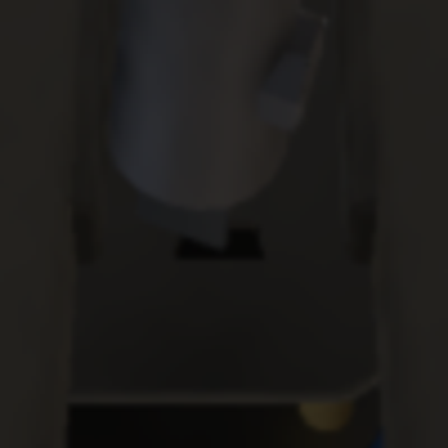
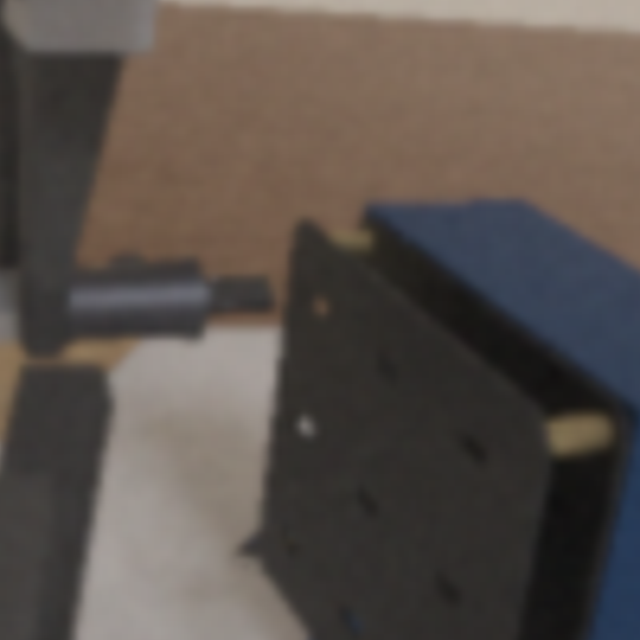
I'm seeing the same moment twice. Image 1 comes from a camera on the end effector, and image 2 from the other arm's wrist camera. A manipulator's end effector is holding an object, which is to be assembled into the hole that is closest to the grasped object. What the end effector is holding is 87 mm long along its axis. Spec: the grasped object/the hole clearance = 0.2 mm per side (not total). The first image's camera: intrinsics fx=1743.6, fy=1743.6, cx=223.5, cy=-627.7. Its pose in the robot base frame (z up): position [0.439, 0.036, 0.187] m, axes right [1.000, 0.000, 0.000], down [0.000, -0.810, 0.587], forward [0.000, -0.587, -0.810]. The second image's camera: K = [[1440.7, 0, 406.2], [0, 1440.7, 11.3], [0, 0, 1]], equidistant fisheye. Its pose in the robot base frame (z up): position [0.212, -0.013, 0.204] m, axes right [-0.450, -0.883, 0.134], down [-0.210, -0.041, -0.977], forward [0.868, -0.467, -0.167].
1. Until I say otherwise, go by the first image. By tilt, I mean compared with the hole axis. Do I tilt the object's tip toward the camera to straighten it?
No.

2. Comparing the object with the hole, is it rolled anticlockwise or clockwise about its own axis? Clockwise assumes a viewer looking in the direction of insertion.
clockwise

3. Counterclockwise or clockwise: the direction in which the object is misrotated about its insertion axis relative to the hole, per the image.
clockwise

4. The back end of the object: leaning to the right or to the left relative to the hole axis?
right

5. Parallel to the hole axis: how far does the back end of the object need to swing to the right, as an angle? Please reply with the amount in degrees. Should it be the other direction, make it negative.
-4

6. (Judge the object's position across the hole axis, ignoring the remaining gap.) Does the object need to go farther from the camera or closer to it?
Farther from the camera, by 3.8 mm.

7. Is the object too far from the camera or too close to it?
Too close to the camera, by 3.8 mm.
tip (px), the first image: (186, 218)
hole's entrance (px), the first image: (220, 239)
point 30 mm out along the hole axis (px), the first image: (219, 51)
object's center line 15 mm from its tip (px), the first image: (198, 114)
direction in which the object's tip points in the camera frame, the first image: [-0.08, 0.83, 0.55]
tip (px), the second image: (270, 294)
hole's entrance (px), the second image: (316, 305)
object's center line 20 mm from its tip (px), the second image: (163, 300)
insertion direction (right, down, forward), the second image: [0.88, 0.04, 0.47]
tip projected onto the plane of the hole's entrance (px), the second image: (325, 292)
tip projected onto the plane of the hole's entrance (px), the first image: (188, 281)

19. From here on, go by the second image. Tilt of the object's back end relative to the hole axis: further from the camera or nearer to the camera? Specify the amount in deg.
5° further

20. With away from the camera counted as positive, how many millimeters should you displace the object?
4.2 mm

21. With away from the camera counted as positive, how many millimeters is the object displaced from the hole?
-4.2 mm
